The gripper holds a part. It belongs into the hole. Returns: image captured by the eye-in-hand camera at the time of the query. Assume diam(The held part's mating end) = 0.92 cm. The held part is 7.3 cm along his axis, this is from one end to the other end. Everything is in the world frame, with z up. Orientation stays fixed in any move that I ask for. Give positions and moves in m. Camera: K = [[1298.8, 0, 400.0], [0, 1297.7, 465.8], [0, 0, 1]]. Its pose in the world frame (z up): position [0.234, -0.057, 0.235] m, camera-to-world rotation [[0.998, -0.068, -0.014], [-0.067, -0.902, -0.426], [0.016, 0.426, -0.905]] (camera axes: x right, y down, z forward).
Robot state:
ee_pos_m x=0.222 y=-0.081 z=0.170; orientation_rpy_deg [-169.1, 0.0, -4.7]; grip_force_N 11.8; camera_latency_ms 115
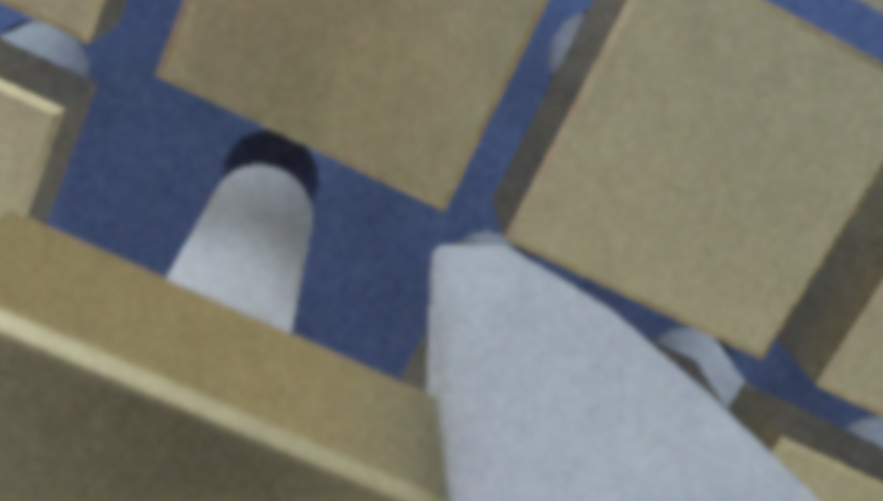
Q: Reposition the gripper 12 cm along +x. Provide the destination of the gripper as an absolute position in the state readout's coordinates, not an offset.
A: x=0.342 y=-0.081 z=0.170

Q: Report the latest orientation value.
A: [-169.1, 0.0, -4.7]
